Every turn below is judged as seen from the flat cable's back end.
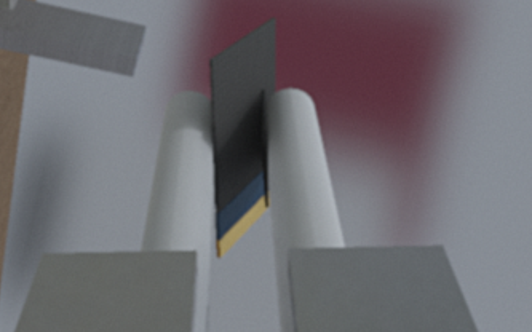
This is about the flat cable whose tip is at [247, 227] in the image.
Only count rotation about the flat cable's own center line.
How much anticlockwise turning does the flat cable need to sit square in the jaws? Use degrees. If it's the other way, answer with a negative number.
30
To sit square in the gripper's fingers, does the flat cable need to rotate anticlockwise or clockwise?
anticlockwise
